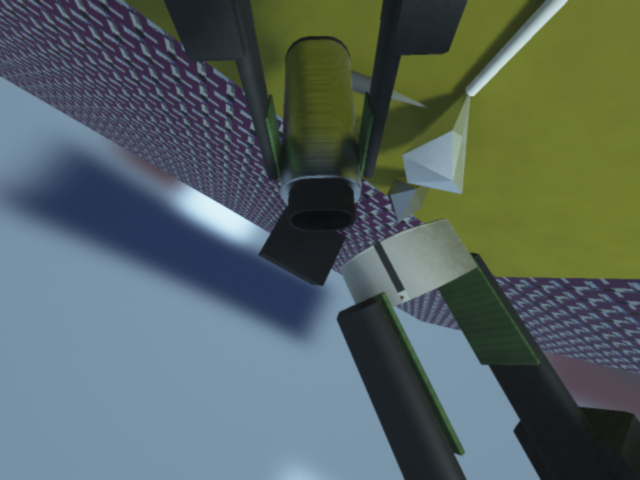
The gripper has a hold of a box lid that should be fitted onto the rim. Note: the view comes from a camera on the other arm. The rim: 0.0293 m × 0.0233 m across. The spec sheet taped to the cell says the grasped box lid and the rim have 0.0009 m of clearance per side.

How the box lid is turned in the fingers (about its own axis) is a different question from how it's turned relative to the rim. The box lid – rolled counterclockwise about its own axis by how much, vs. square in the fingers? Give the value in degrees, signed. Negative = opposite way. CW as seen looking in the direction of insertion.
0

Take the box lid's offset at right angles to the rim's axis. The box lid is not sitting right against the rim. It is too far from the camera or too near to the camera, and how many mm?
Too near to the camera, by 23.8 mm.

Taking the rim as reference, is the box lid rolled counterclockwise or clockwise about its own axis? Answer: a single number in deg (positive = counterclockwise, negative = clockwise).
-25

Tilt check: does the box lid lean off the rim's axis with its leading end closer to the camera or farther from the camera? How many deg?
5 degrees closer

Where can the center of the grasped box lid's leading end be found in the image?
x=392, y=245

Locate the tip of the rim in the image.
x=321, y=221

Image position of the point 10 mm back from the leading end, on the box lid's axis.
x=409, y=276

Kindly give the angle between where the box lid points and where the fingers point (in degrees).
0

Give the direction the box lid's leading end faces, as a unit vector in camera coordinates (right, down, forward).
[-0.39, -0.87, 0.29]

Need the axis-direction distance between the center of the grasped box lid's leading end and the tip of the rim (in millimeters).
20.7

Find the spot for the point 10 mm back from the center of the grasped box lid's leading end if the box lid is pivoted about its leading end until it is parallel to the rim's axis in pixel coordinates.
x=396, y=279

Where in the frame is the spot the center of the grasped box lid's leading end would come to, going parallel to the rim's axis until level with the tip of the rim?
x=384, y=186

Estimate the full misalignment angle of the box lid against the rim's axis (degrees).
22
